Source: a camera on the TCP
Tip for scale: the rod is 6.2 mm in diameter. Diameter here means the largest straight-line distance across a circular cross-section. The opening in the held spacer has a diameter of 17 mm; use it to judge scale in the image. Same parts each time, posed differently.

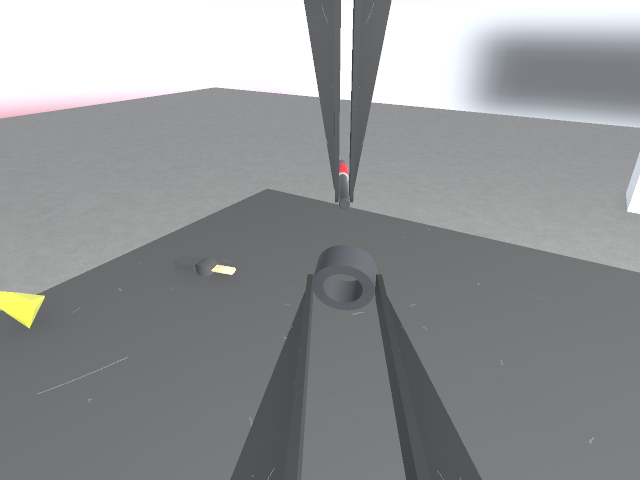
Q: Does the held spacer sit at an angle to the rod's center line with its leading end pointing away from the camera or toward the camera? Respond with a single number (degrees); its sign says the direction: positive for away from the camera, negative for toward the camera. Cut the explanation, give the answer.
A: -13
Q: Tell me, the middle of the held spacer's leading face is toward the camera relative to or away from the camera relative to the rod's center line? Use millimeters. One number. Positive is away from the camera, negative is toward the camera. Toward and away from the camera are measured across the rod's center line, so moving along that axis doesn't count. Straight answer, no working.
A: 11
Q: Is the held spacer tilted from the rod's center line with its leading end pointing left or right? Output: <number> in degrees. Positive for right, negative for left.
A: 10
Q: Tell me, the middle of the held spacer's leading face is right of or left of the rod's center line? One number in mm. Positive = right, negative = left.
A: -1
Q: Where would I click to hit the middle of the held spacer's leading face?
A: (346, 267)
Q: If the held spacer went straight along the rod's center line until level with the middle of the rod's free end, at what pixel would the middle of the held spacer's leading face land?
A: (343, 222)
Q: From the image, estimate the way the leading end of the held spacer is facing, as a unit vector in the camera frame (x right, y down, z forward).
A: [0.17, -0.62, 0.76]

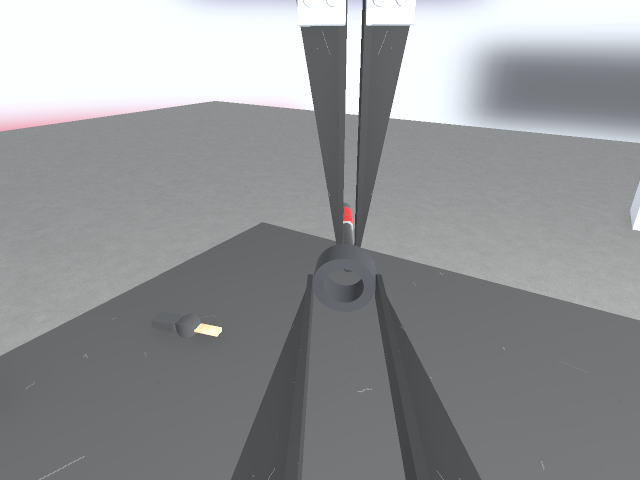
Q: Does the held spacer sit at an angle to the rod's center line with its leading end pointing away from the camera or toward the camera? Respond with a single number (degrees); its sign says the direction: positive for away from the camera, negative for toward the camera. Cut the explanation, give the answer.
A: -4
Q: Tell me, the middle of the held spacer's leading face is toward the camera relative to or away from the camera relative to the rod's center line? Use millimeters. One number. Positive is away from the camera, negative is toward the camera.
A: 0
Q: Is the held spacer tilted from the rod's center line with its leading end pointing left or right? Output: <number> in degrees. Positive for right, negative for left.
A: 5
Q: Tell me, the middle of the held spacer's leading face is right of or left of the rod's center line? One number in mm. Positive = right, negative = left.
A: -2
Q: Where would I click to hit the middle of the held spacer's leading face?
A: (345, 269)
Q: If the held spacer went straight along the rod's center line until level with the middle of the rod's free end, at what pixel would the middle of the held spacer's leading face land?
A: (345, 267)
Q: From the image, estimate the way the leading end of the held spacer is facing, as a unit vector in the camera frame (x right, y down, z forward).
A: [0.11, -0.46, 0.88]

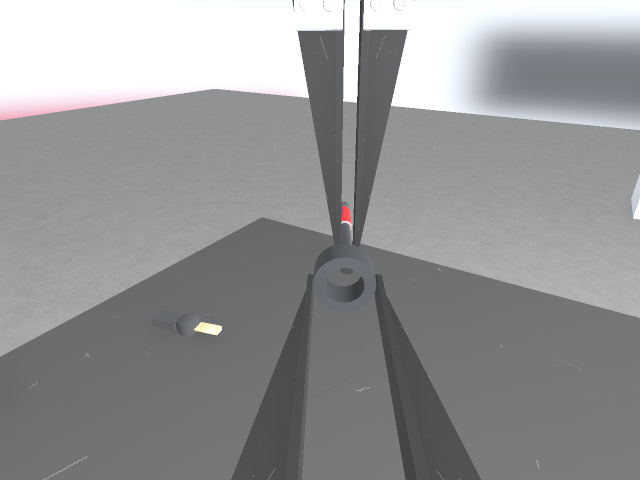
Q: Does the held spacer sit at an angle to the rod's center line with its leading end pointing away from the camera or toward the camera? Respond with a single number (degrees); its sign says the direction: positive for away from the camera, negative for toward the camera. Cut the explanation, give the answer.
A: 0
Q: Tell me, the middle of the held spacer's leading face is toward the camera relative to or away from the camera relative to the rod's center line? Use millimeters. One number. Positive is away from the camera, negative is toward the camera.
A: -1
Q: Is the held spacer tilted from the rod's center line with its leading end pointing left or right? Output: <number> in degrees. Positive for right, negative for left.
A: 0
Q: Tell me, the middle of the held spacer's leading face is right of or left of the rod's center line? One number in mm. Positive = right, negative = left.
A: -2
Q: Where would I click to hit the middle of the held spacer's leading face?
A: (343, 270)
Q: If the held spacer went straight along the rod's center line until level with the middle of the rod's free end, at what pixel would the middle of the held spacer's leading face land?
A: (343, 267)
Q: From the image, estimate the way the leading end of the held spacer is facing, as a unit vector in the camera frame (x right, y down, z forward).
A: [0.02, -0.43, 0.90]

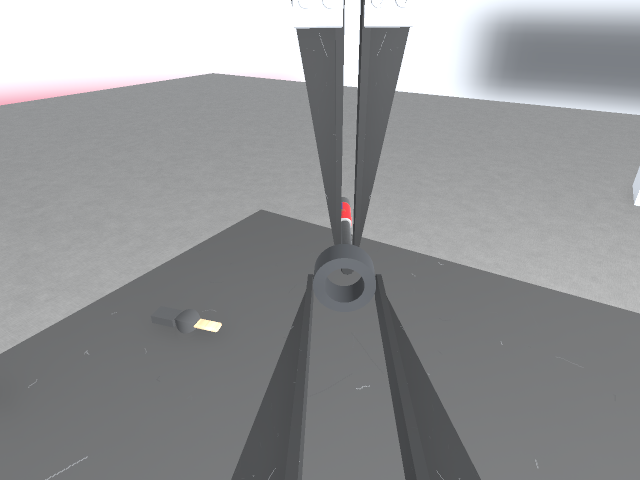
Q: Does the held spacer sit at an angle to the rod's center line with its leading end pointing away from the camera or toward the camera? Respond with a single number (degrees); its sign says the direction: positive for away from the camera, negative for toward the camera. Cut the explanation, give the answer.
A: 1
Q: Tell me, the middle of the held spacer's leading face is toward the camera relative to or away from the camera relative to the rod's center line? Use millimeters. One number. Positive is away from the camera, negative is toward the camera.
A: 0
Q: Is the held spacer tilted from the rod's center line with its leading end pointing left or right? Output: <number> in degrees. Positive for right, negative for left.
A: 1
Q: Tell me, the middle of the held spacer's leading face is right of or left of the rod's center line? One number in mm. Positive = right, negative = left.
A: -2
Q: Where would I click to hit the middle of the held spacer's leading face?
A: (344, 270)
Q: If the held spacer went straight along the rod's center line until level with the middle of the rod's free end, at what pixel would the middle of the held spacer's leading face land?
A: (344, 269)
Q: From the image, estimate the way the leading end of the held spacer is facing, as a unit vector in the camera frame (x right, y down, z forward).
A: [0.04, -0.44, 0.90]

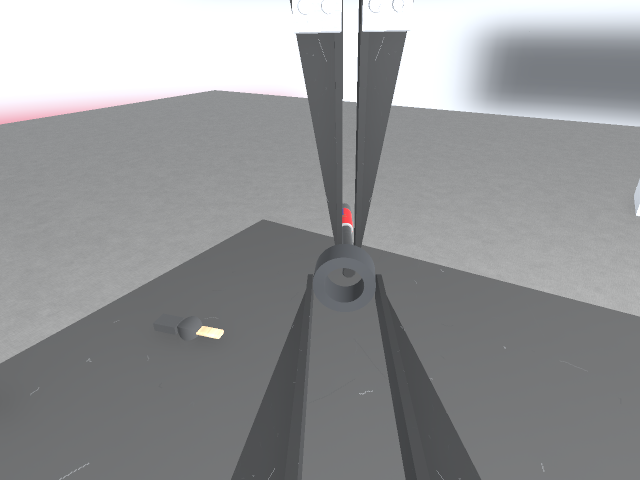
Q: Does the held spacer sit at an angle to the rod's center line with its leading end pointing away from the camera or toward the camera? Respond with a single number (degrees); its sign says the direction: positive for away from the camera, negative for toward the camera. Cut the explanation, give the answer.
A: 0
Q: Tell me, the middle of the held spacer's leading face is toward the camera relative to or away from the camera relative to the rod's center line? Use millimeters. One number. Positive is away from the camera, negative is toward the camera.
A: -2
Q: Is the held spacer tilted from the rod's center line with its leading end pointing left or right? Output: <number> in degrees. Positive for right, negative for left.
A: 3
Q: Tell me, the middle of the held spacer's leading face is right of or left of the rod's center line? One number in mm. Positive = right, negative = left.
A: -2
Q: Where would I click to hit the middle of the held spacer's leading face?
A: (345, 270)
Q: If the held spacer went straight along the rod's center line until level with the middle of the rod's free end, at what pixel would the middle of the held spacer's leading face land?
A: (344, 269)
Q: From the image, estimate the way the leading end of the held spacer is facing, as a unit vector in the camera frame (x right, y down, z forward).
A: [0.08, -0.42, 0.90]

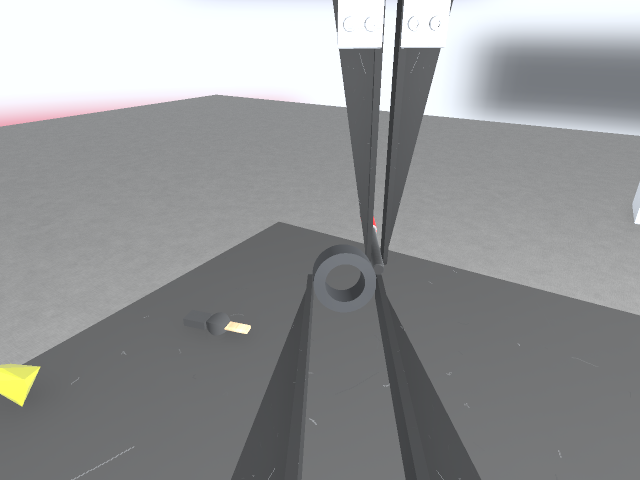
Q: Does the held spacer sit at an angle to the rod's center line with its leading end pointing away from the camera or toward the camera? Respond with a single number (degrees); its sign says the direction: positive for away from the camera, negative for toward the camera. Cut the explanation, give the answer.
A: 8
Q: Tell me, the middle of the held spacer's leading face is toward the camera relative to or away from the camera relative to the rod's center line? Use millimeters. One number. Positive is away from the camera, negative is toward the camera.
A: -8
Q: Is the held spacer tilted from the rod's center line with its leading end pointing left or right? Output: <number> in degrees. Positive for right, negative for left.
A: -5
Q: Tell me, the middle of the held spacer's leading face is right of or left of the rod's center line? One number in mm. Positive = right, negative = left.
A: -17
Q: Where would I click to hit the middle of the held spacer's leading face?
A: (342, 272)
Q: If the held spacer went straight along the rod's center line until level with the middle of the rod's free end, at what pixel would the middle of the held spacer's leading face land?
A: (341, 259)
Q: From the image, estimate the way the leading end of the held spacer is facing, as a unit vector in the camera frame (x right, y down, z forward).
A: [-0.05, -0.27, 0.96]

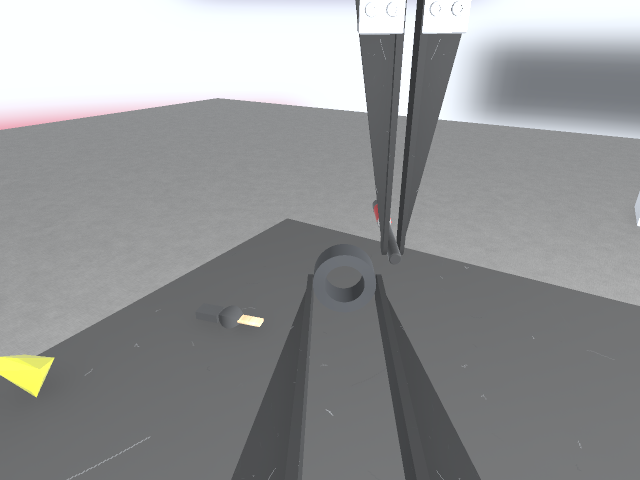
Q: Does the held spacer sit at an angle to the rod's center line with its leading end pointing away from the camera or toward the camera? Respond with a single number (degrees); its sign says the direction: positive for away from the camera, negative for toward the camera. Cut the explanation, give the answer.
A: 4
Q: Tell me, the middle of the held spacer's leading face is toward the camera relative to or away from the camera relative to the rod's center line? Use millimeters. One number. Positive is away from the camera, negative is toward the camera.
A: -6
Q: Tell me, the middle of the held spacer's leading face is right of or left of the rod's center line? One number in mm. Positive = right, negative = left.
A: -25
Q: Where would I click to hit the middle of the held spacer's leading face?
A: (343, 271)
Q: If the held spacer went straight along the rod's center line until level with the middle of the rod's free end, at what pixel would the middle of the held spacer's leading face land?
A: (342, 256)
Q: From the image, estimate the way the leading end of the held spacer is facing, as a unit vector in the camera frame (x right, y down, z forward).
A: [0.03, -0.34, 0.94]

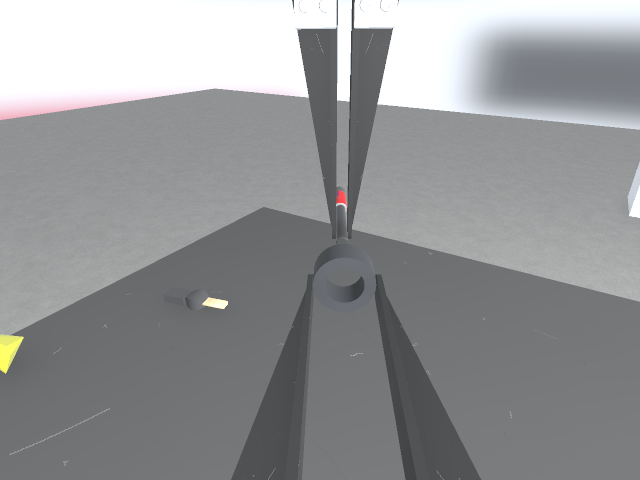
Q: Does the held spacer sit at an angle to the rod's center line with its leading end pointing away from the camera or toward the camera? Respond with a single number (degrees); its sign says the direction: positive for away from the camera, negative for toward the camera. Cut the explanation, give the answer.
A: 0
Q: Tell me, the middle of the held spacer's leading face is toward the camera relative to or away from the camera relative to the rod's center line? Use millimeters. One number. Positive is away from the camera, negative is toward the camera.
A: 0
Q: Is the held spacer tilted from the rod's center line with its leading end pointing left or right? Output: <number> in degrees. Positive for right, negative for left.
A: 0
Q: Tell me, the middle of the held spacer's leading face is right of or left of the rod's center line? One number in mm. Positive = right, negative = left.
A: 0
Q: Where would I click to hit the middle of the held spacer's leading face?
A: (343, 270)
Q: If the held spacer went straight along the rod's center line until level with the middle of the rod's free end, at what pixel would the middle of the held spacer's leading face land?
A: (342, 242)
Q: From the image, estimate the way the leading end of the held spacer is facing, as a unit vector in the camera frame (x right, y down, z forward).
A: [0.02, -0.43, 0.90]
